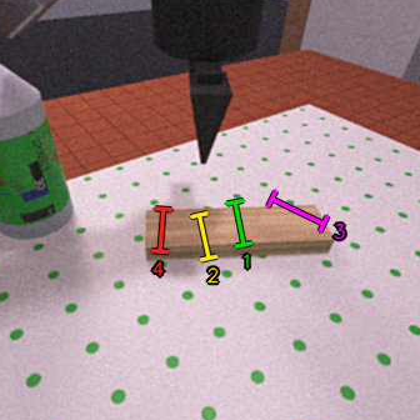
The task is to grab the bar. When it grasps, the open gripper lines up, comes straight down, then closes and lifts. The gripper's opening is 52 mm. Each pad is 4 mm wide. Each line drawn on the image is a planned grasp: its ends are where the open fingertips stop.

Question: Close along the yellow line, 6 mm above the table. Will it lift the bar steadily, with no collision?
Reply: Yes
